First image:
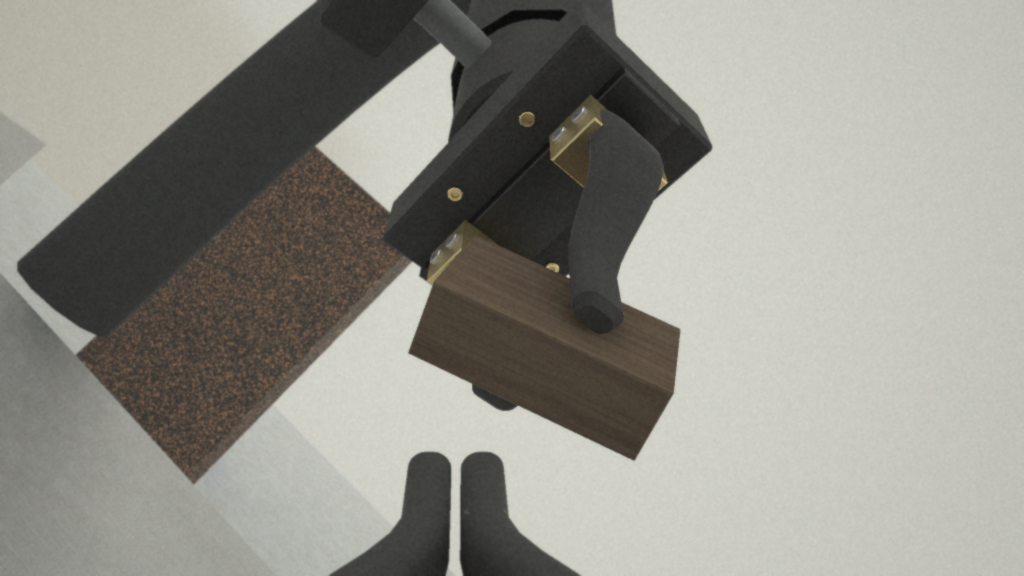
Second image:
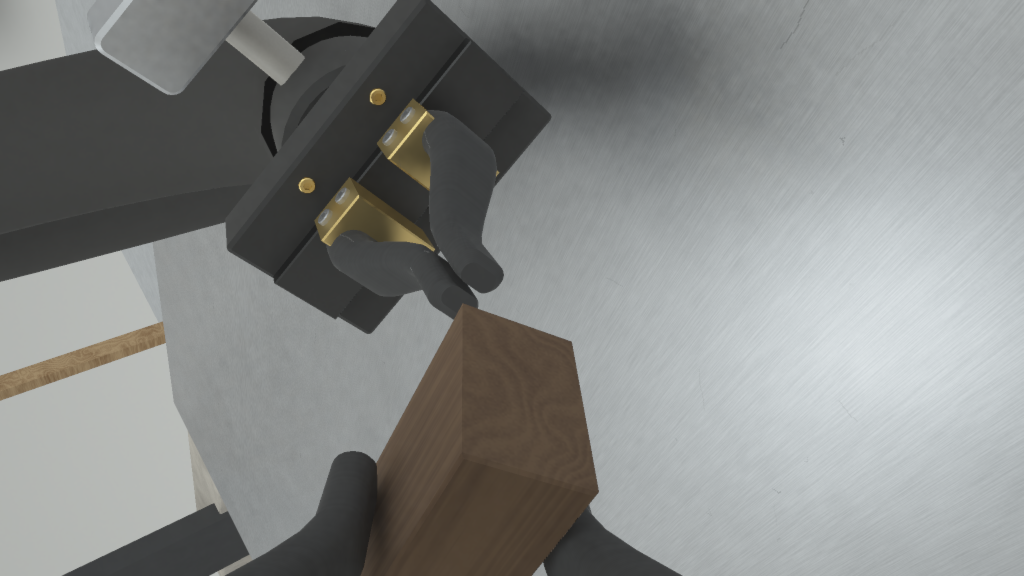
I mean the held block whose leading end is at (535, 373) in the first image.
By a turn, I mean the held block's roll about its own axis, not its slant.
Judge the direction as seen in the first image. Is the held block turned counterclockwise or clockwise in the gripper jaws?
Counterclockwise
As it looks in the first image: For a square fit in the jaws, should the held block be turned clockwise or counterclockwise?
Clockwise
